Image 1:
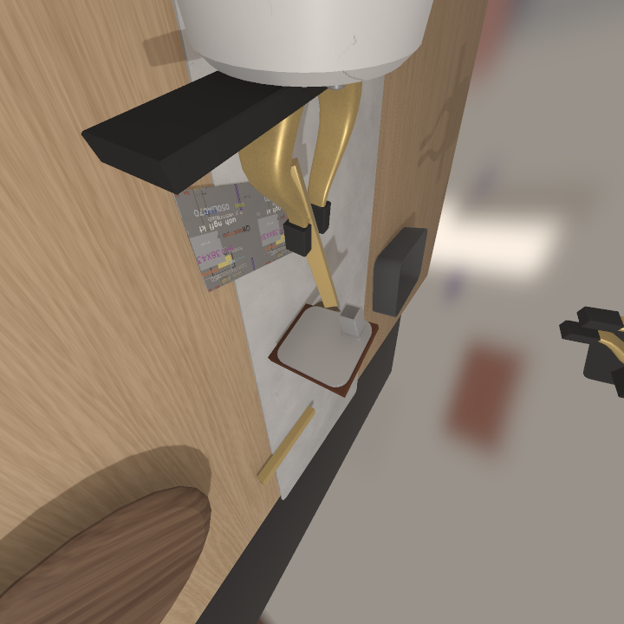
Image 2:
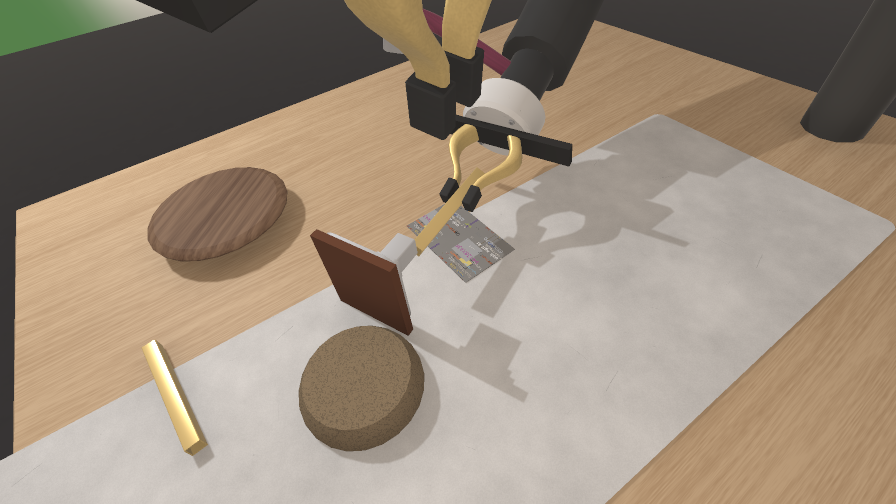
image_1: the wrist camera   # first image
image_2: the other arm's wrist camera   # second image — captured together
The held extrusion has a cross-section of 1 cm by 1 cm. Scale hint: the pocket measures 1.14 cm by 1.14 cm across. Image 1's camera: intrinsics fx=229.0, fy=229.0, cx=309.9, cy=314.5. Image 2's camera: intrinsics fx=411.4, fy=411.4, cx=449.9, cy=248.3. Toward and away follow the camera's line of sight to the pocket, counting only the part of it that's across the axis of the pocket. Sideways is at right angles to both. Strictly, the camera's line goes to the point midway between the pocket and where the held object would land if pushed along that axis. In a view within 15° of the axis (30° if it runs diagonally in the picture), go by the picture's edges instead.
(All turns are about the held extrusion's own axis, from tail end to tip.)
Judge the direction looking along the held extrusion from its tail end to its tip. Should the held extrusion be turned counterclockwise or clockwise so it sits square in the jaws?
clockwise

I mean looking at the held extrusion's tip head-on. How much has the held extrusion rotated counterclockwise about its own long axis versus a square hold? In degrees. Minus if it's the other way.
-29
